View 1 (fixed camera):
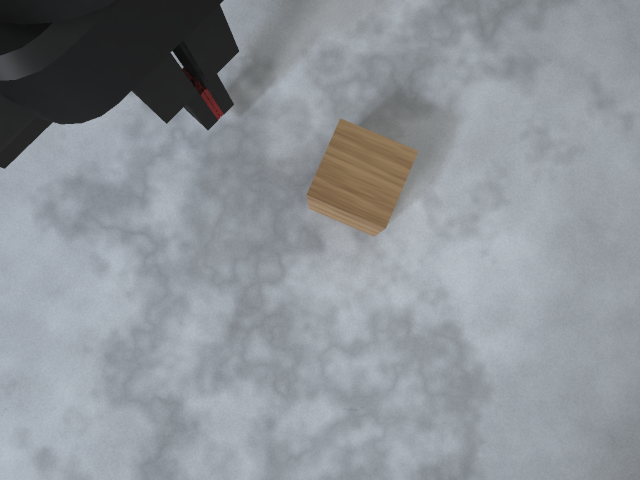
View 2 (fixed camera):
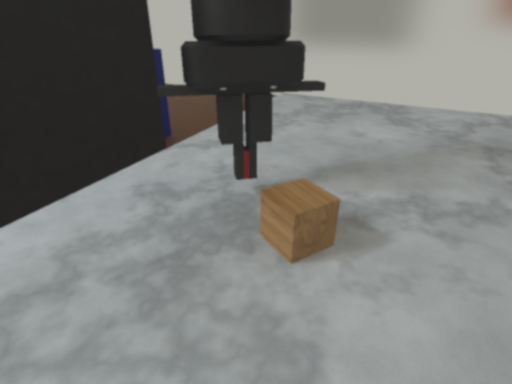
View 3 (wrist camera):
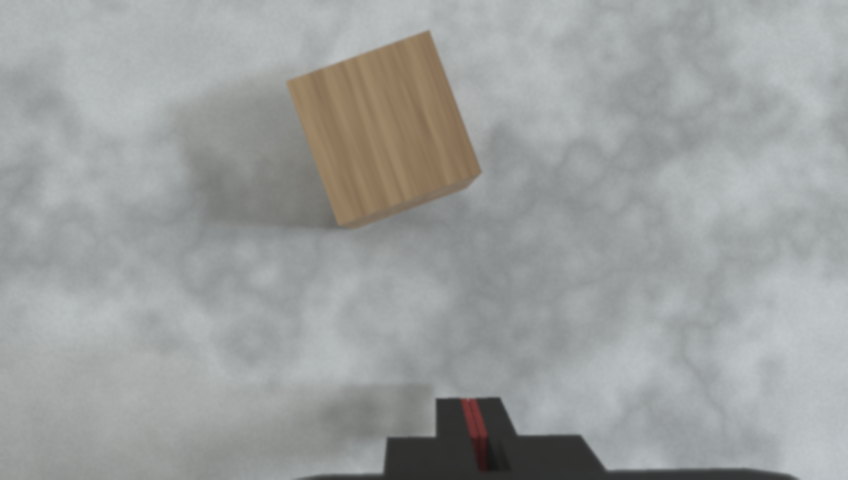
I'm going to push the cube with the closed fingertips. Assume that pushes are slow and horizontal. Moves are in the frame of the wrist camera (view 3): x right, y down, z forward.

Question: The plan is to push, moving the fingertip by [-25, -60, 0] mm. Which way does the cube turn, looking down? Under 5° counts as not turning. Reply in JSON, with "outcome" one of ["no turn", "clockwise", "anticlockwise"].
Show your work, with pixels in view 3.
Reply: The push goes from [467, 423] to [369, 191].
In view 3, it goes mostly up.
The center of mass is at [387, 141].
The push's line passes left of the center of mass.
Pushing up, left of the center of mass, turns it clockwise.
Answer: {"outcome": "clockwise"}

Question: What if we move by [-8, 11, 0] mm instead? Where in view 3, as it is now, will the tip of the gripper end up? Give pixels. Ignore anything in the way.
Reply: [436, 467]

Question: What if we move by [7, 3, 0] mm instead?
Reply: [493, 433]
